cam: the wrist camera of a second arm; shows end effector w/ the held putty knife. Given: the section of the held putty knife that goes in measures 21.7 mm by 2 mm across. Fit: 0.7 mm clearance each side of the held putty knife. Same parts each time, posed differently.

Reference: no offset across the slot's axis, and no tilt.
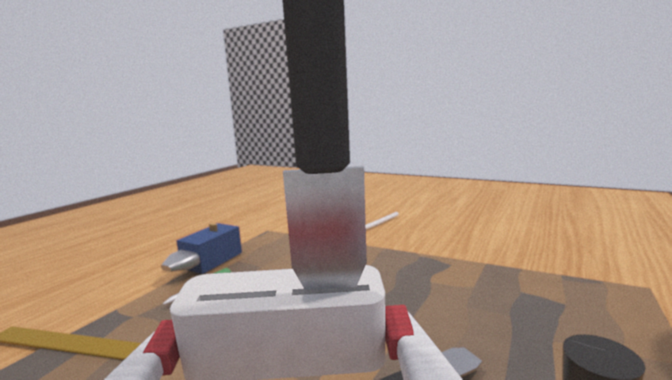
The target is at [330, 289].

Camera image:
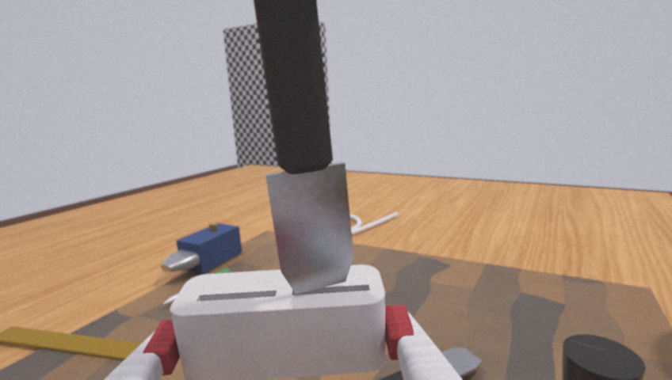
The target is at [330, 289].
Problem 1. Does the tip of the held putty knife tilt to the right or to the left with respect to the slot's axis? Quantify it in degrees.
Right, 2.8 degrees
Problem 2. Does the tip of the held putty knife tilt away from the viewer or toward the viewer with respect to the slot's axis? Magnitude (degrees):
Toward, 0.7 degrees
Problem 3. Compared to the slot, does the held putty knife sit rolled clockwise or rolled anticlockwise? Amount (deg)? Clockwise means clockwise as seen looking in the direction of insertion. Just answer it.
Anticlockwise, 13.8 degrees
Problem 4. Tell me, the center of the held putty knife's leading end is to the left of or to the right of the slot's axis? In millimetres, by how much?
Left, 3.0 mm
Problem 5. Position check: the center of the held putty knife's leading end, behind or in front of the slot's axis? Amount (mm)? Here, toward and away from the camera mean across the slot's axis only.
Behind, 0.3 mm

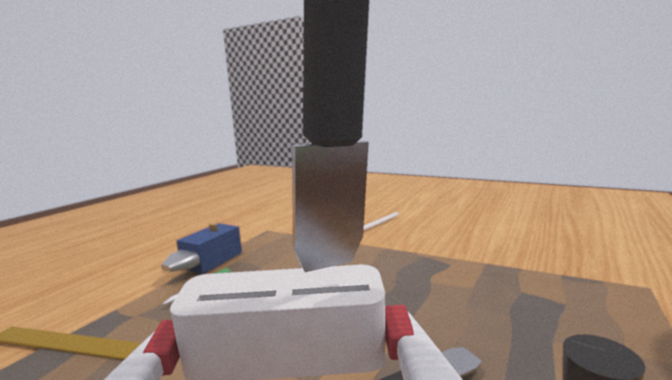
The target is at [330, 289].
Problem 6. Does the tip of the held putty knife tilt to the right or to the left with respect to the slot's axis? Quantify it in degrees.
Left, 4.7 degrees
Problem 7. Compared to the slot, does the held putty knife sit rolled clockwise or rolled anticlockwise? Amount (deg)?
Anticlockwise, 25.5 degrees
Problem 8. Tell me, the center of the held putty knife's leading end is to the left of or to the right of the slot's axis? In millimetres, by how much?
Left, 0.3 mm
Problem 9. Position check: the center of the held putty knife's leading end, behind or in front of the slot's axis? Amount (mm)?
Behind, 0.3 mm

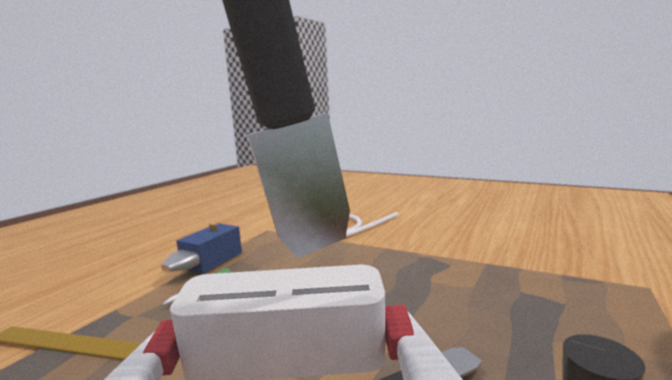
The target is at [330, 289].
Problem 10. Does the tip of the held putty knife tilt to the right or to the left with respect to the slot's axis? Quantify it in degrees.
Right, 10.0 degrees
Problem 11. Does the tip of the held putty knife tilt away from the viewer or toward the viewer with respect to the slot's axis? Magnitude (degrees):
Away, 0.5 degrees
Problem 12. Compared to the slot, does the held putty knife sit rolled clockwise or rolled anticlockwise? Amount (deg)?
Anticlockwise, 21.2 degrees
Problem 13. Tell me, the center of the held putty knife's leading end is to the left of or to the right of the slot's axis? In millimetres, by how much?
Left, 2.0 mm

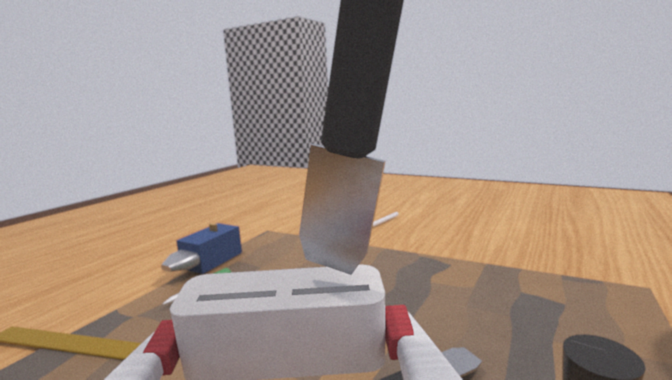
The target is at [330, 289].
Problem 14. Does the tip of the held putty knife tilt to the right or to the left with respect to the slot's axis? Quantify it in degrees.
Left, 11.2 degrees
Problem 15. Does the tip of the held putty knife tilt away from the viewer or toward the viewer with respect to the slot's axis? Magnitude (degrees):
Away, 2.3 degrees
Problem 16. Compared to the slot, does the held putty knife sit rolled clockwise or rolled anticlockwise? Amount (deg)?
Clockwise, 23.8 degrees
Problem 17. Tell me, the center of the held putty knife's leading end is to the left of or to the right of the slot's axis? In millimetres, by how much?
Left, 0.2 mm
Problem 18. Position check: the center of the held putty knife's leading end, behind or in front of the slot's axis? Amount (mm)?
Behind, 5.6 mm

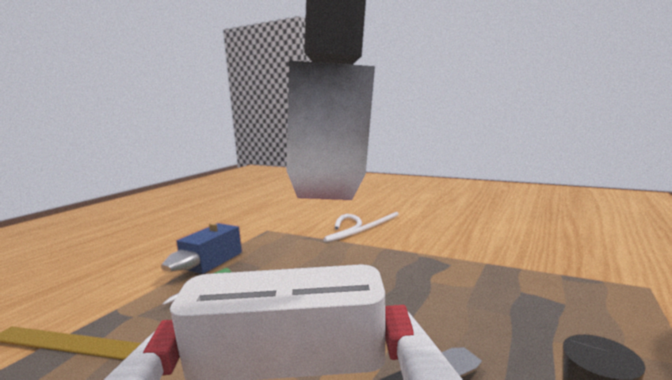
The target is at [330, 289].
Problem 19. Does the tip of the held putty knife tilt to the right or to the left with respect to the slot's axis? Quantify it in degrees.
Left, 6.2 degrees
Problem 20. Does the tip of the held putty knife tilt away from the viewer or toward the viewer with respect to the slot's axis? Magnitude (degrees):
Away, 0.3 degrees
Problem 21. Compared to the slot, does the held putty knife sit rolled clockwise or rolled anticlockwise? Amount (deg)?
Anticlockwise, 1.5 degrees
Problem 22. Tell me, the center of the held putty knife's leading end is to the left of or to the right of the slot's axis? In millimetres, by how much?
Left, 0.1 mm
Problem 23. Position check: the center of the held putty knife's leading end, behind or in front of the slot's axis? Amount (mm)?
Behind, 2.5 mm

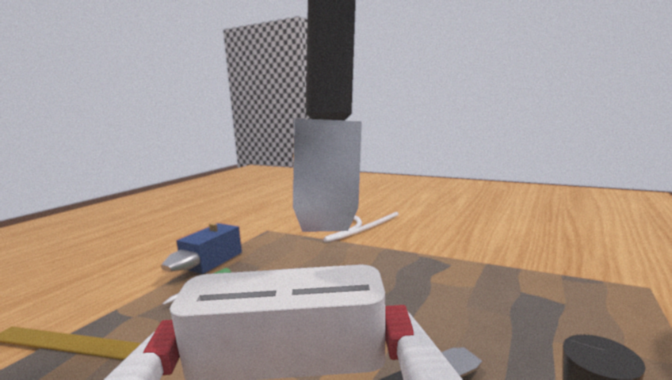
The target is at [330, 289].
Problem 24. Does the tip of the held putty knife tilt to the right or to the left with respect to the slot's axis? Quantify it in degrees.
Left, 4.9 degrees
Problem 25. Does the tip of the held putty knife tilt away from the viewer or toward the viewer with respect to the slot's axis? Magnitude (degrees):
Toward, 10.1 degrees
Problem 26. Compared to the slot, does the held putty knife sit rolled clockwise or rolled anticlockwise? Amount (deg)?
Anticlockwise, 8.6 degrees
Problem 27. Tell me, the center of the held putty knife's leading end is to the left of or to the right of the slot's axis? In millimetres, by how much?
Left, 0.6 mm
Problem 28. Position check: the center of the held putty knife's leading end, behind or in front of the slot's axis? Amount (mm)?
Behind, 17.4 mm
